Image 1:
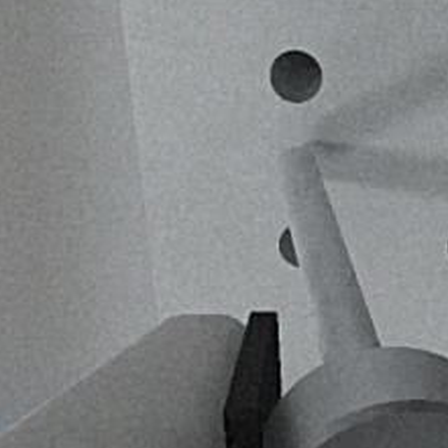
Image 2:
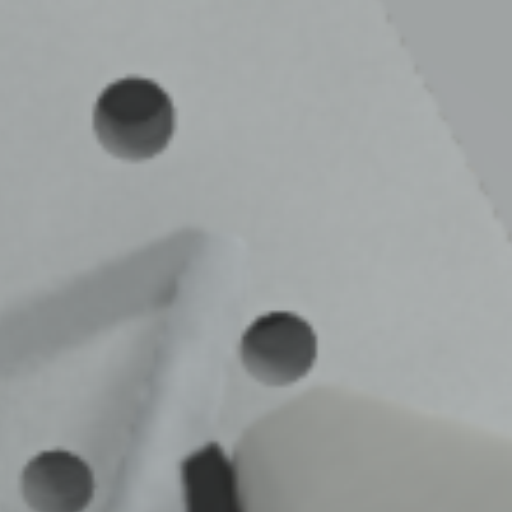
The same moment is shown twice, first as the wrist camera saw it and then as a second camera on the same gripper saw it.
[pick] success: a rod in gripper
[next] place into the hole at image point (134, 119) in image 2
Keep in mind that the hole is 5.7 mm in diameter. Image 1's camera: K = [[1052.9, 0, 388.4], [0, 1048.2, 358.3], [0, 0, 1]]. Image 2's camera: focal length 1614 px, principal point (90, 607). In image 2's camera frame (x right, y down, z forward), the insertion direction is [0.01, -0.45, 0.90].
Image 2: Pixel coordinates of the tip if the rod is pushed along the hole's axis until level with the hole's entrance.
(217, 248)
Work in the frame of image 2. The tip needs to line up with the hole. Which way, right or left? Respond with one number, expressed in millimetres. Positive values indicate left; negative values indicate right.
6
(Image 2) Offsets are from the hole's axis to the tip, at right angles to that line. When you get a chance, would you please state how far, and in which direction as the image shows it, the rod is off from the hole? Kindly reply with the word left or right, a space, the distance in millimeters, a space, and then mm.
right 6 mm
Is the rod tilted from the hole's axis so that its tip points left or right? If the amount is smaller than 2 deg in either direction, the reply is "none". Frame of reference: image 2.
Right
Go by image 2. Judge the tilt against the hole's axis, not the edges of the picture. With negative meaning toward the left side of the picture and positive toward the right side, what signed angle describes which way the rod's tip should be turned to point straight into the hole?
-8°
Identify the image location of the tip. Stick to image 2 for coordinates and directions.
(219, 260)
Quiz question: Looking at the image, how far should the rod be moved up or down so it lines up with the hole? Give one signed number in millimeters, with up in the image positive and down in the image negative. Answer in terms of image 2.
+9 mm
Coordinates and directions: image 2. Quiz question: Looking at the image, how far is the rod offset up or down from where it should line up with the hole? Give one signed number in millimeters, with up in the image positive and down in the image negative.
-9 mm
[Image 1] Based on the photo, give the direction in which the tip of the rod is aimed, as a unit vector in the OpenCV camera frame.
[-0.17, -0.48, 0.86]
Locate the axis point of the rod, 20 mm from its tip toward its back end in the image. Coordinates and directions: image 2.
(188, 373)
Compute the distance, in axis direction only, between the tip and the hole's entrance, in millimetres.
3
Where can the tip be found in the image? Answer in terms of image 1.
(295, 166)
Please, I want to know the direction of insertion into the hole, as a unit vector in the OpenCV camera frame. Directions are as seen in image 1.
[0.00, -0.49, 0.87]
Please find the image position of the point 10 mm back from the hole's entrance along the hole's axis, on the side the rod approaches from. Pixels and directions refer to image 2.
(135, 147)
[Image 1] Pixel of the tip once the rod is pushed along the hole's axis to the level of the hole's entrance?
(298, 156)
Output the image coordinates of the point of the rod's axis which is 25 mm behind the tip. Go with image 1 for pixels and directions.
(323, 257)
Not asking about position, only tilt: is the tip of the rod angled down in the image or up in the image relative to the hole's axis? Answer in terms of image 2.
Up
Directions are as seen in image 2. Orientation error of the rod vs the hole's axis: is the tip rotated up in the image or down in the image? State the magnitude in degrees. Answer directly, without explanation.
5 deg up
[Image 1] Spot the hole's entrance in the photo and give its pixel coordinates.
(303, 245)
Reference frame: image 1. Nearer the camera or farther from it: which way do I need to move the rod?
Farther from it.
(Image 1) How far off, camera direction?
11 mm too close to the camera.
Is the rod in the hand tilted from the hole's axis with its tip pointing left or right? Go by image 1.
Left
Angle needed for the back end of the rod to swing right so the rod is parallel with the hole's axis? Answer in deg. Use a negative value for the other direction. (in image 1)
-10
